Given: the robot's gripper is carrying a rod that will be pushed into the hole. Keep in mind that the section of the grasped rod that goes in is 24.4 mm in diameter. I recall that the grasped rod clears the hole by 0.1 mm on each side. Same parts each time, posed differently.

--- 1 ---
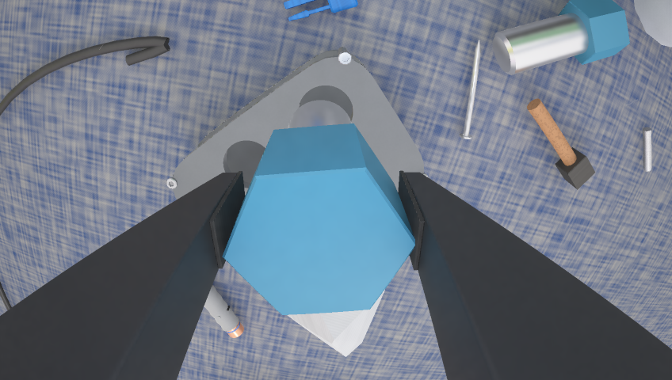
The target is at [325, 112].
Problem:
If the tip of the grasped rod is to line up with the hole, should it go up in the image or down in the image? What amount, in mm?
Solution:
0.7 mm up
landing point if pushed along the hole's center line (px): [321, 113]
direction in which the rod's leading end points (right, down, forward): [-0.03, -0.44, 0.90]
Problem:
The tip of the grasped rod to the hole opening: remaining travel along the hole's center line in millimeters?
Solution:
Unclear when looking along the axis: about 10 to 28 mm. A look from the side would settle it.

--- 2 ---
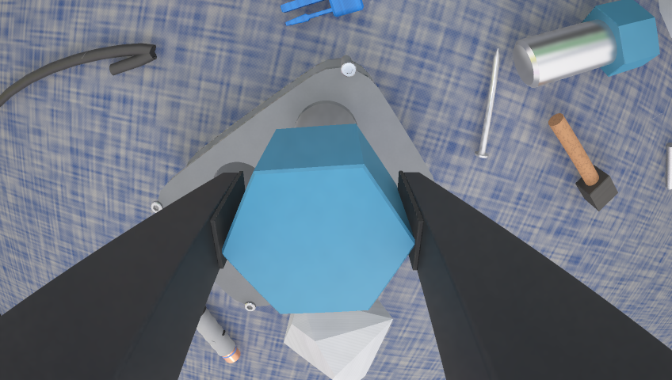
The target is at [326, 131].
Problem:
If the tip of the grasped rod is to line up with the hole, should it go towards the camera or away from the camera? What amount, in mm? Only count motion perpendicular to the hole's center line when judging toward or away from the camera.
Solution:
0.0 mm
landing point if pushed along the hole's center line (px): [326, 131]
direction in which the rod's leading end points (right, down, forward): [0.00, -0.42, 0.91]
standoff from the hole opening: 2.9 mm

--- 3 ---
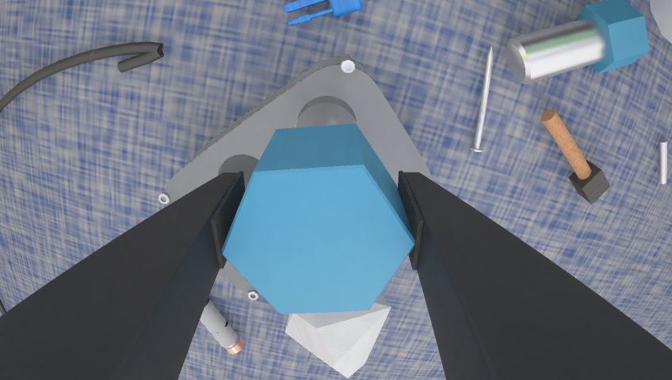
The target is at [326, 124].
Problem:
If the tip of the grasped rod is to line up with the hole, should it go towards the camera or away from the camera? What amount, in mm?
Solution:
0.0 mm
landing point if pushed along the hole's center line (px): [326, 124]
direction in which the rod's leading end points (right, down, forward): [0.00, -0.42, 0.91]
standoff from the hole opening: 11.7 mm

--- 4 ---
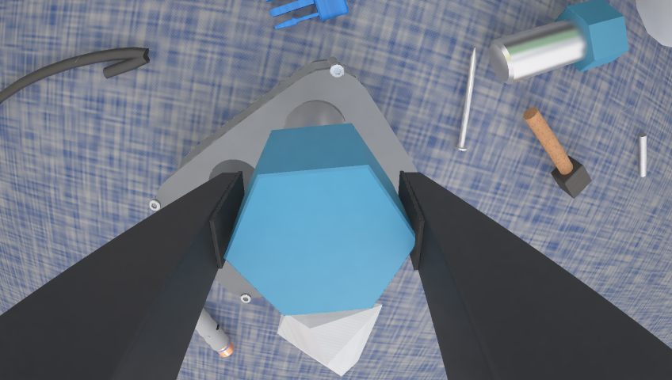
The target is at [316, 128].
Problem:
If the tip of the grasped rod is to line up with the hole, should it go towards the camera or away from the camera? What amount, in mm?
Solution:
2.6 mm away
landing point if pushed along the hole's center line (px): [314, 122]
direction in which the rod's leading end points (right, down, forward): [-0.07, -0.43, 0.90]
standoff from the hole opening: 13.3 mm

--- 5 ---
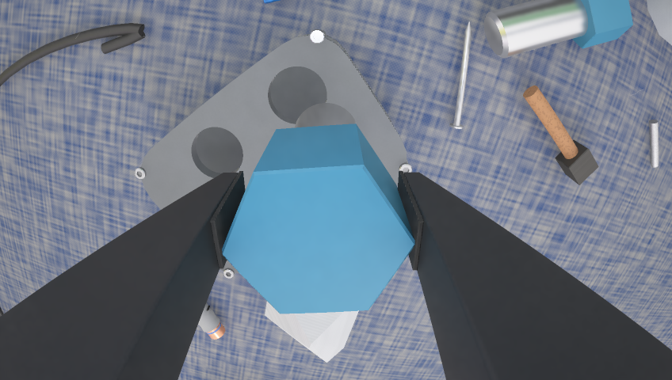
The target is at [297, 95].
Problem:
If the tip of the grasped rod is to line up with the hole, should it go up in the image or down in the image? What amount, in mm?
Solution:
11.9 mm up
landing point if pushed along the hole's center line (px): [327, 123]
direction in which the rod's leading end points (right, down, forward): [0.00, -0.42, 0.91]
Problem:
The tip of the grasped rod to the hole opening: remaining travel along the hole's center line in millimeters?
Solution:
Unclear when looking along the axis: about 0 to 17 mm. A look from the side would settle it.

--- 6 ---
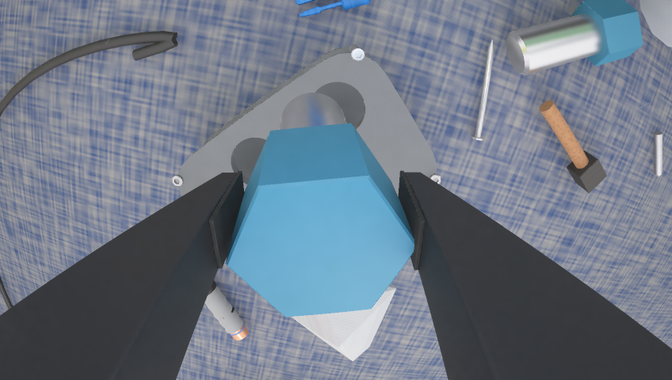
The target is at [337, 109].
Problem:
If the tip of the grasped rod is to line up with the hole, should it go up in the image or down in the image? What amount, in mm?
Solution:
0.1 mm down
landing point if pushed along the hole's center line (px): [315, 109]
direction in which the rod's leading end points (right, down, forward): [-0.08, -0.49, 0.87]
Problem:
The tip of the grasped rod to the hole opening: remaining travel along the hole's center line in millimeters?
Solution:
Unclear when looking along the axis: about 7 to 25 mm. A look from the side would settle it.
